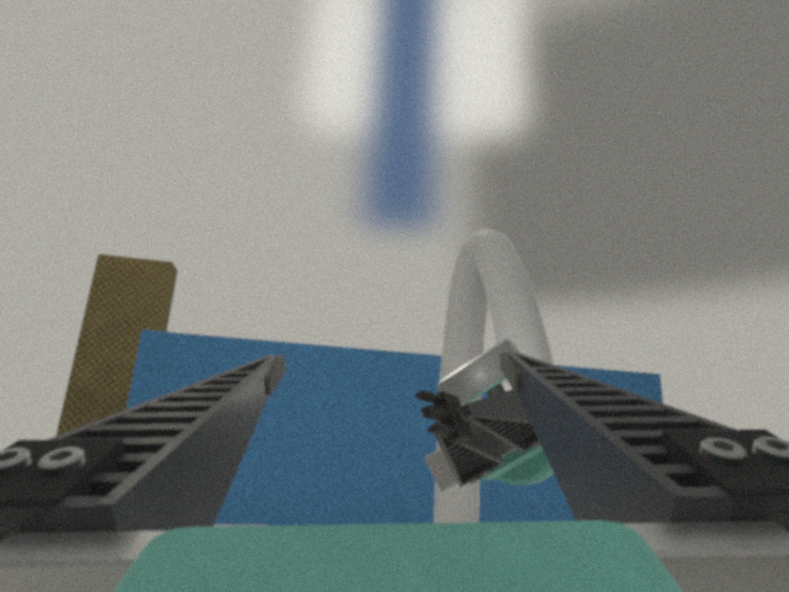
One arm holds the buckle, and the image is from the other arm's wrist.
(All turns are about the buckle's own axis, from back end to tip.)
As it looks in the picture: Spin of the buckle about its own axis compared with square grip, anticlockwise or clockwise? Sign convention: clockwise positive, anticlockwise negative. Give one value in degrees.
7
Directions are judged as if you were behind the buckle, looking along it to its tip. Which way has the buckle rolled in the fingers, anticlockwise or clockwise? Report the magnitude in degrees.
anticlockwise, 7 deg
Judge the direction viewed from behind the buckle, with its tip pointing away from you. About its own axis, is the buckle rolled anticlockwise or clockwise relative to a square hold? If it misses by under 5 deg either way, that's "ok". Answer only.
anticlockwise
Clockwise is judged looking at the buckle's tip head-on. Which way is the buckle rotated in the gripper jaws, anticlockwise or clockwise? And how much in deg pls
clockwise, 7 deg
